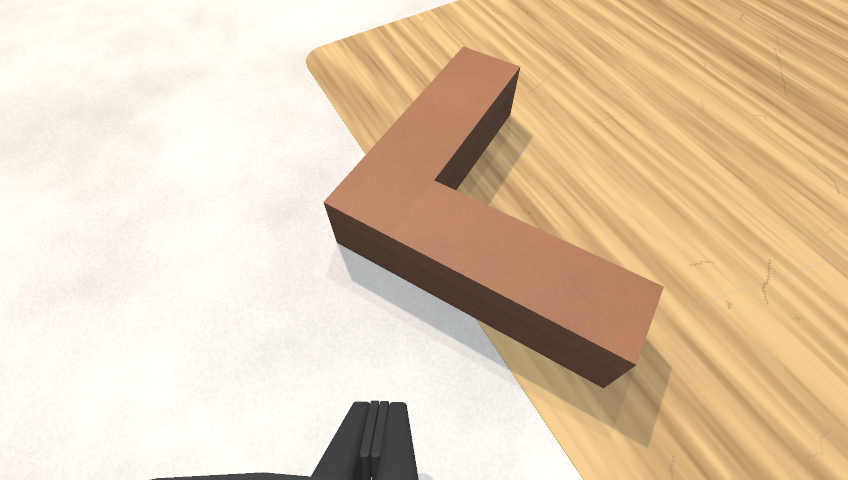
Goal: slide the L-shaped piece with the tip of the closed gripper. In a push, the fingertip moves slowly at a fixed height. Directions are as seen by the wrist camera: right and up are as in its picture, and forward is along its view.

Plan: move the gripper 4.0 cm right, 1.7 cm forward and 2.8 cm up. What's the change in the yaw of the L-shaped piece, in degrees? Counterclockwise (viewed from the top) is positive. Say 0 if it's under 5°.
17

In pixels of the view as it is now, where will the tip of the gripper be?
(546, 272)
